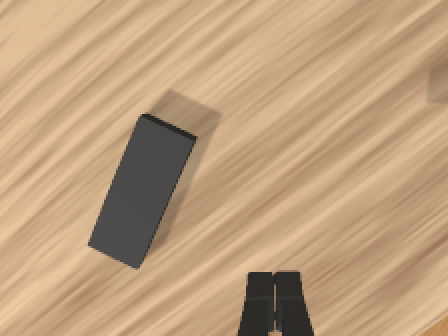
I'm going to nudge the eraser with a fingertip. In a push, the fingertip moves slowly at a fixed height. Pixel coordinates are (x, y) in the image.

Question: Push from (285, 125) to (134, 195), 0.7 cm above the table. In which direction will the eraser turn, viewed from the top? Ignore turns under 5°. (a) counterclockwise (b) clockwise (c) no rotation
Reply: a
